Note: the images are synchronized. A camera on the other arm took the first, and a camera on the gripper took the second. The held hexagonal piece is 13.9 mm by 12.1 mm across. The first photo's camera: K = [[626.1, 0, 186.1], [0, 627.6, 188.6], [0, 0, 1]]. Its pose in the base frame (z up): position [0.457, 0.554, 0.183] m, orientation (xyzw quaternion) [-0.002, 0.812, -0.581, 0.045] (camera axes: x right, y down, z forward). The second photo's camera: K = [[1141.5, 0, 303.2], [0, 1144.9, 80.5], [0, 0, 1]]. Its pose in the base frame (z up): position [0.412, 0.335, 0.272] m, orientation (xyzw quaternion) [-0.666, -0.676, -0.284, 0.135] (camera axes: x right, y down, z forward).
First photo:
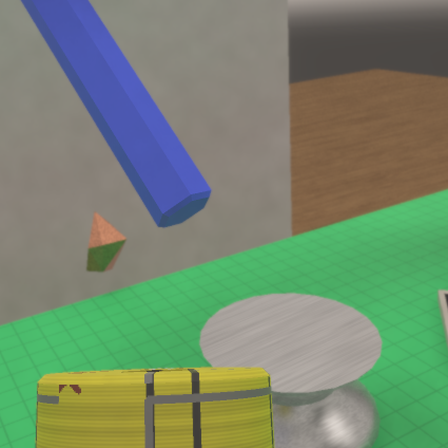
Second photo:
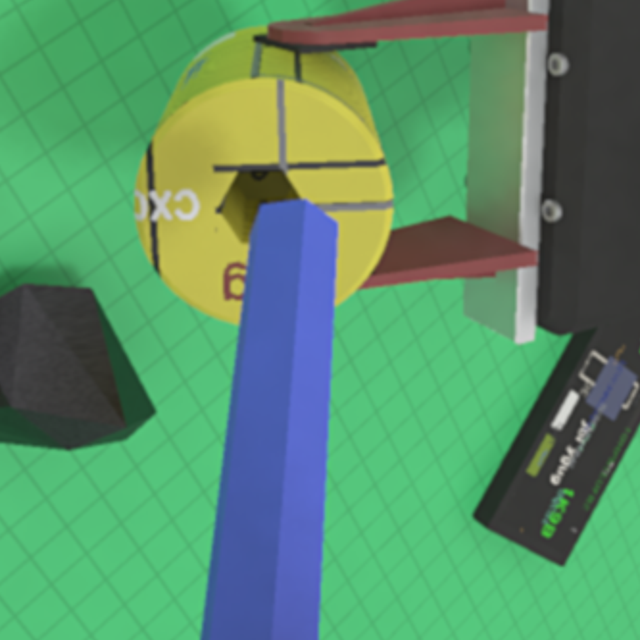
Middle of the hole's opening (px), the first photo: (155, 370)
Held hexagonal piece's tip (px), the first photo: (186, 212)
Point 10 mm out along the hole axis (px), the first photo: (155, 321)
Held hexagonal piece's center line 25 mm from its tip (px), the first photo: (129, 120)
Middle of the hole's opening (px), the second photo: (261, 206)
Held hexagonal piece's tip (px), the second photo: (294, 224)
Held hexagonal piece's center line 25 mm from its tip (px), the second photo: (282, 361)
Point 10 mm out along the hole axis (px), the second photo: (260, 224)
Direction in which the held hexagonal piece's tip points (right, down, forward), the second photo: [0.06, -0.65, 0.76]
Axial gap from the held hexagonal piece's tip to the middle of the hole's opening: 0.0321 m
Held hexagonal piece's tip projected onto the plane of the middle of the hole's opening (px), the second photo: (293, 167)
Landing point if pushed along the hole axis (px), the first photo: (191, 370)
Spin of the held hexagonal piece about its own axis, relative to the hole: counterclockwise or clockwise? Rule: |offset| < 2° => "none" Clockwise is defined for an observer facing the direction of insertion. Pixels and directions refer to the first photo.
Counterclockwise
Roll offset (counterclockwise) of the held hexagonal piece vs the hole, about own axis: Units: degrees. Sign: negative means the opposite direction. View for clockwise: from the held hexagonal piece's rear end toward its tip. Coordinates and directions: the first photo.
+12.5
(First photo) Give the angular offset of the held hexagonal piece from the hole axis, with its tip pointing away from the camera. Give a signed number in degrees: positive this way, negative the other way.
-5.6
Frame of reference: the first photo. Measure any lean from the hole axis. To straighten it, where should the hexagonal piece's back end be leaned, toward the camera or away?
It should be leaned toward the camera.
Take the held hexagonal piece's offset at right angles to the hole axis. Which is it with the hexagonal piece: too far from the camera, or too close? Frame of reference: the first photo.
Too close to the camera, 5.9 mm.
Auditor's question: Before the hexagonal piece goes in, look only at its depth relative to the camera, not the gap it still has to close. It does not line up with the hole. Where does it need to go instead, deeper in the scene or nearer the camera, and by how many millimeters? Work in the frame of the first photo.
Deeper in the scene, 5.9 mm
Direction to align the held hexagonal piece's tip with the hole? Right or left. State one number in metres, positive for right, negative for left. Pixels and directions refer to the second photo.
-0.0055
